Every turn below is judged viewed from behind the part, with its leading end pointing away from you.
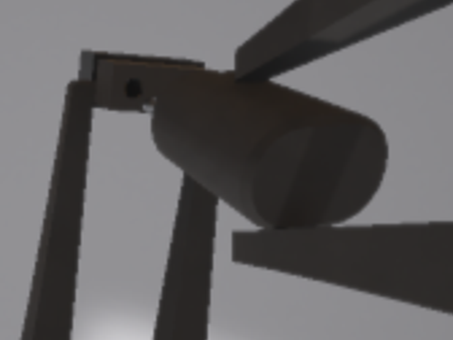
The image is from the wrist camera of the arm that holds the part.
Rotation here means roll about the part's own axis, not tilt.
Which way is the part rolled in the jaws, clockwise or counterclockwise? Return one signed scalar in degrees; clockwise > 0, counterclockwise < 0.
-8
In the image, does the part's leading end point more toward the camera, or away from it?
away
